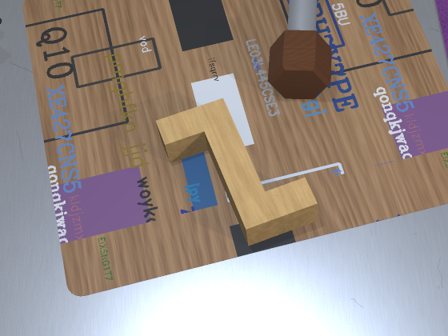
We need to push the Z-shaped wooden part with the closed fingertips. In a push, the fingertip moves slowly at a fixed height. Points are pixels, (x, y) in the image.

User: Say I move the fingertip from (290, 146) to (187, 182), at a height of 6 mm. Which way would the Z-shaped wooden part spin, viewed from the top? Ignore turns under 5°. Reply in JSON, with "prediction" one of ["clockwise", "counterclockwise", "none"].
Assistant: {"prediction": "counterclockwise"}
